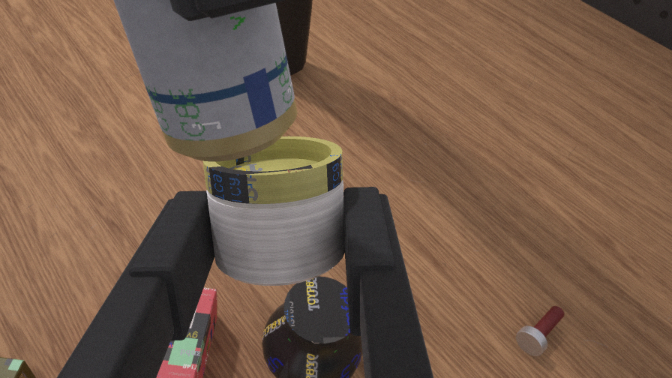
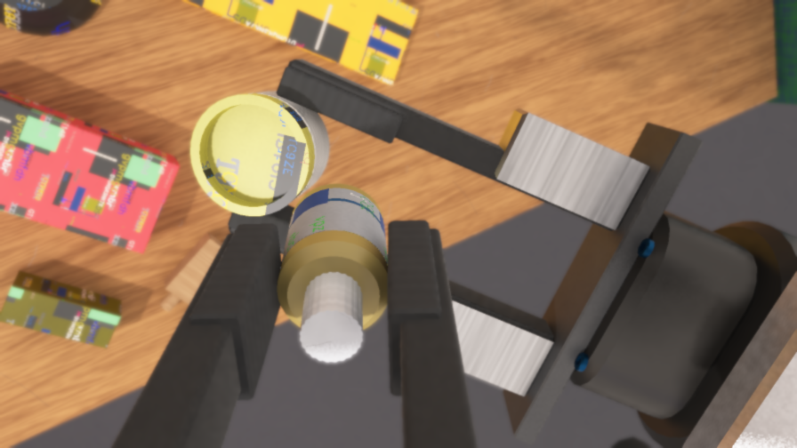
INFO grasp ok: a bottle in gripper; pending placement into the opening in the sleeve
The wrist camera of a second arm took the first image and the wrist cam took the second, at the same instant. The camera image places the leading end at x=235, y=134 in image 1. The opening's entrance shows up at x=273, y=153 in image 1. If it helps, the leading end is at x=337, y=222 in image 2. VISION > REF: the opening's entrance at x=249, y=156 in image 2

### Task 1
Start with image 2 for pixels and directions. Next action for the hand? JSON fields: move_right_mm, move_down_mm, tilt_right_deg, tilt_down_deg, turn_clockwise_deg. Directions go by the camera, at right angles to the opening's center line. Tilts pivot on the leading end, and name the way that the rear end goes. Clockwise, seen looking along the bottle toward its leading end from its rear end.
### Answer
{"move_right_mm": -23.3, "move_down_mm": -12.9, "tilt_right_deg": -10, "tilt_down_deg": -11, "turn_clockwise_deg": 0}
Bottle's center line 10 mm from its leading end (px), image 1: x=218, y=73
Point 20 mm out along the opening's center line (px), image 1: x=265, y=55
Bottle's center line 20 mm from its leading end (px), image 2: x=335, y=267
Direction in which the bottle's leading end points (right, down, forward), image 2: [-0.06, -0.43, 0.90]
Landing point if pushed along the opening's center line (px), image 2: x=346, y=211
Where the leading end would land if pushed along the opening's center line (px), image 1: x=241, y=198
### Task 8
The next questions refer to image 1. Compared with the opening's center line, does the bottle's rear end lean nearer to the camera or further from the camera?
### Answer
Nearer
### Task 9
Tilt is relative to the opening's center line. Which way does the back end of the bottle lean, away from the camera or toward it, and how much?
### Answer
Toward the camera, 12 degrees.
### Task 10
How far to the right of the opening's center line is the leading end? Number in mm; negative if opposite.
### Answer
-6
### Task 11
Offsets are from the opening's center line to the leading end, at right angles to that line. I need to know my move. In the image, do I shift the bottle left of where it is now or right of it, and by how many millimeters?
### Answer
Right of it, 6 mm
